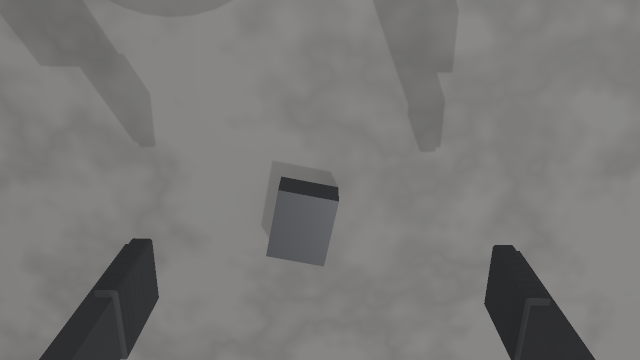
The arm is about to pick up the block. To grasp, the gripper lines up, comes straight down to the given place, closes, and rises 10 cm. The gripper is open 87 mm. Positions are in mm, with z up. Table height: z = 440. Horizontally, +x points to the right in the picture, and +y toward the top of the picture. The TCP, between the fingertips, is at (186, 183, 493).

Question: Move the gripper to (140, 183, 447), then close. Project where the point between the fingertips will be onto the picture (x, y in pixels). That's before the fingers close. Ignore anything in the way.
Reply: (190, 200)

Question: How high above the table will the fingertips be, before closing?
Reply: 7 mm

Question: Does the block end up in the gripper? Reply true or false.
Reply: false
